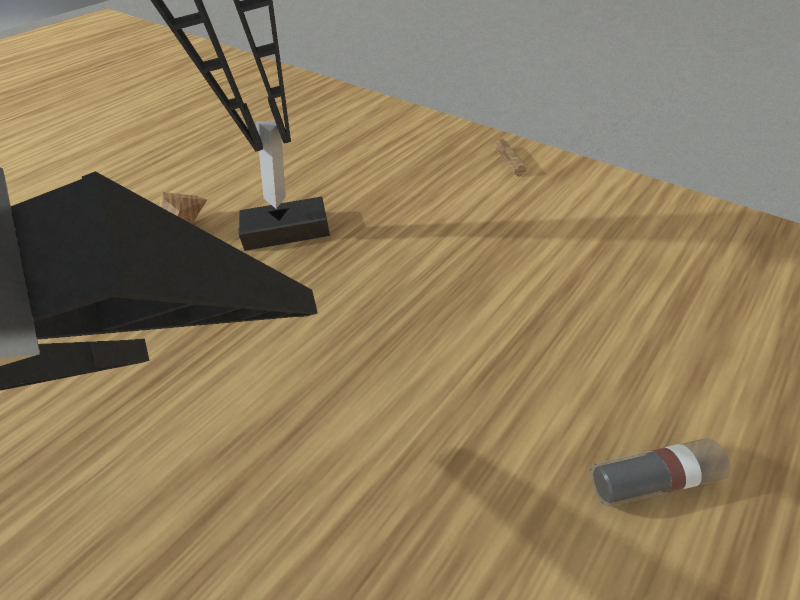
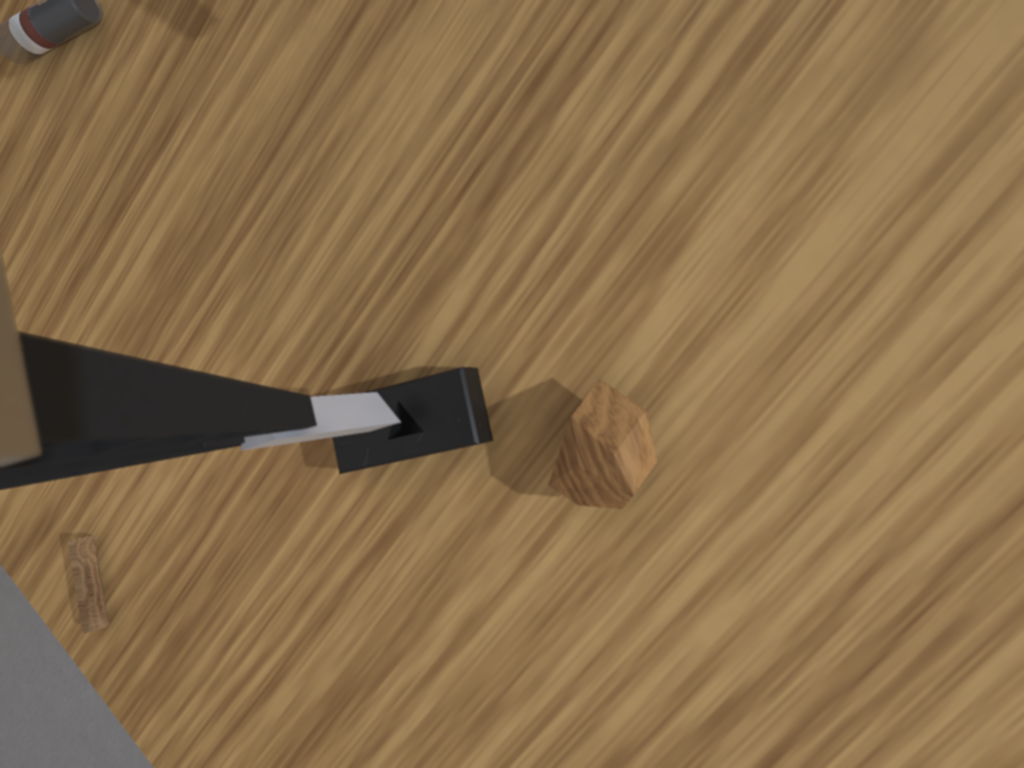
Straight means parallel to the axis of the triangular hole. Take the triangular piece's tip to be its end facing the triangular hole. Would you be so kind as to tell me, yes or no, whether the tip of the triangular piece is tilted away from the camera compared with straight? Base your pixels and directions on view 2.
No

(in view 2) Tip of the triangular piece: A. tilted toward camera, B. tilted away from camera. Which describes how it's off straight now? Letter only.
A

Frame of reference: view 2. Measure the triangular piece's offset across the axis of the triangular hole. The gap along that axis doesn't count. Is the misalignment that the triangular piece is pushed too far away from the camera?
Yes

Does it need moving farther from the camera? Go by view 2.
No.

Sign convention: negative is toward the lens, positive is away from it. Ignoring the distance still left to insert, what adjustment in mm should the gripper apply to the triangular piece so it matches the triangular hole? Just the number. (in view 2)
-1

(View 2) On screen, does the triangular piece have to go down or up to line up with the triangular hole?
Down

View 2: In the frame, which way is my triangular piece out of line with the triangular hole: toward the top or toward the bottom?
top

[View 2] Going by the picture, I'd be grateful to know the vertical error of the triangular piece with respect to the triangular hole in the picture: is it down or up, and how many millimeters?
Up, 4 mm
